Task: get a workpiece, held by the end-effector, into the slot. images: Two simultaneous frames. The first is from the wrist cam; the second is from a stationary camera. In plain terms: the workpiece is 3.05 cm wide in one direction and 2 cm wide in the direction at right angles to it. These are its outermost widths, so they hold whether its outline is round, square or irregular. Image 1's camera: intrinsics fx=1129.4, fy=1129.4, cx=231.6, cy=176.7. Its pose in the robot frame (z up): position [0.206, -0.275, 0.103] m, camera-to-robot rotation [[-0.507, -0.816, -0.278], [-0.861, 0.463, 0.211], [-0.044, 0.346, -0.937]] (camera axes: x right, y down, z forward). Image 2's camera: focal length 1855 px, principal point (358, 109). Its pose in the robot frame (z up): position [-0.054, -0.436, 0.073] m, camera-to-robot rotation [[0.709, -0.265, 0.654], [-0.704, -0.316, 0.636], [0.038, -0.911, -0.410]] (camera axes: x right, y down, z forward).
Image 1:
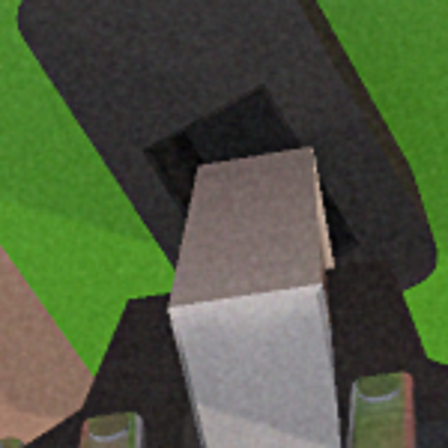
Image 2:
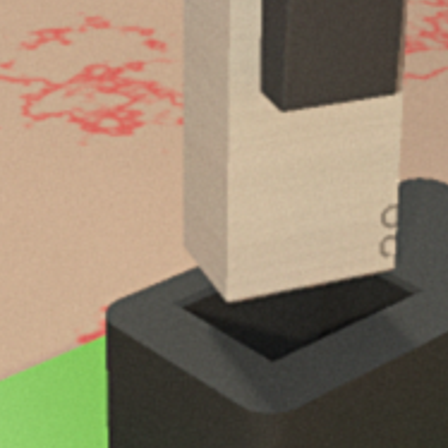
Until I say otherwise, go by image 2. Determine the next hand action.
Twist the workpiece 19° anticlockwise, as seen from its back end. Shift the workpiece 2 mm to the right and 4 mm away from the viewer. Then guide it straight in.
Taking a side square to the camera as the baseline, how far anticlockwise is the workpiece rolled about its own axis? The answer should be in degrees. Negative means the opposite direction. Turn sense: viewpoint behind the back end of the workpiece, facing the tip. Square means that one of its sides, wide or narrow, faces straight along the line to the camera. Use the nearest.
24
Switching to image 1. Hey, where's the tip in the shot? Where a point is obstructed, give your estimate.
(271, 234)
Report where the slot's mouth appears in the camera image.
(252, 198)
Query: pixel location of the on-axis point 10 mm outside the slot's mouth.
(250, 219)
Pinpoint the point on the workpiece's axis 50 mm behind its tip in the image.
(266, 378)
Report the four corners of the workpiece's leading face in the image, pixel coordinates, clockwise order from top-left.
(205, 168), (307, 150), (334, 297), (236, 313)
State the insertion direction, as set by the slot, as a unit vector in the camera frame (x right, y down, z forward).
[0.04, -0.35, 0.94]
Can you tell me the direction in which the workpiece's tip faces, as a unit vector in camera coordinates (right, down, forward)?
[0.04, -0.35, 0.94]
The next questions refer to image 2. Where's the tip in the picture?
(288, 261)
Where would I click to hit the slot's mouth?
(299, 296)
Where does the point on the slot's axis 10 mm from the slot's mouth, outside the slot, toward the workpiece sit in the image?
(301, 246)
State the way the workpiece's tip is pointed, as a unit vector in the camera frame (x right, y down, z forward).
[-0.04, 0.91, 0.41]
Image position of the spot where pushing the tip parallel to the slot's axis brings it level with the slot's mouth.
(286, 308)
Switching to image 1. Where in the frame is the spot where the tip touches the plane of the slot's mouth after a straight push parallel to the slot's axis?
(271, 214)
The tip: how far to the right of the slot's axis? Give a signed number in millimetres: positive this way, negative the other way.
4
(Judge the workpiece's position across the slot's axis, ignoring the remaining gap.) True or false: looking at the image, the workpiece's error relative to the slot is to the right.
True
